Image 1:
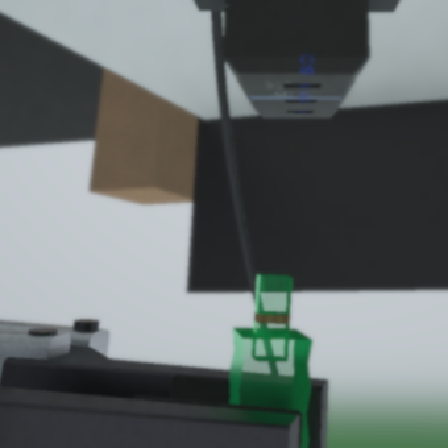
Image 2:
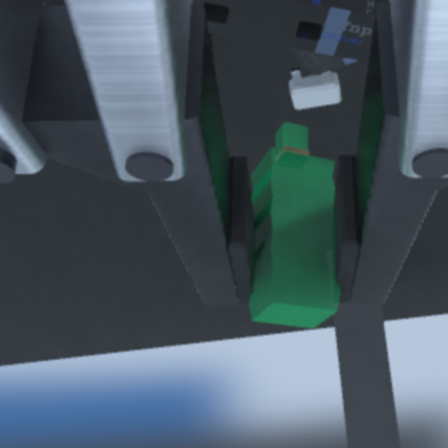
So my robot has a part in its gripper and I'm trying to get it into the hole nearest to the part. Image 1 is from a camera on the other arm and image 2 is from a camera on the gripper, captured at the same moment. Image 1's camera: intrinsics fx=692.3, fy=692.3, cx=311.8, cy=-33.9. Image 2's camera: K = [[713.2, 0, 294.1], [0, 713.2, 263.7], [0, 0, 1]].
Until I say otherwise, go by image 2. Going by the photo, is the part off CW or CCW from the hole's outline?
It's off 12° CW.

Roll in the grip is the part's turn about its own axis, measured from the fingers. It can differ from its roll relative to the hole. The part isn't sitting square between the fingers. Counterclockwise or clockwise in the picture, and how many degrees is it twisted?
Clockwise, 23°

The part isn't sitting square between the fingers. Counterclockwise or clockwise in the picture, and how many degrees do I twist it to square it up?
Counterclockwise, 23°

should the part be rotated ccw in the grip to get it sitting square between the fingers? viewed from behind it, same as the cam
yes

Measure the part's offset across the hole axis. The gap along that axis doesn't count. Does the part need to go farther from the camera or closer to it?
Farther from the camera, by 3.9 mm.

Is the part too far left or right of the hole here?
left

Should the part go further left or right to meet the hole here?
right

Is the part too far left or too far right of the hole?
left

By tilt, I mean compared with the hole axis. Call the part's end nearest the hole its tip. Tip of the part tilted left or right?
Left

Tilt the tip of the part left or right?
Right

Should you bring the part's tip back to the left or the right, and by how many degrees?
The right, 4°

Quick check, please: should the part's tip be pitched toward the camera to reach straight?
Yes
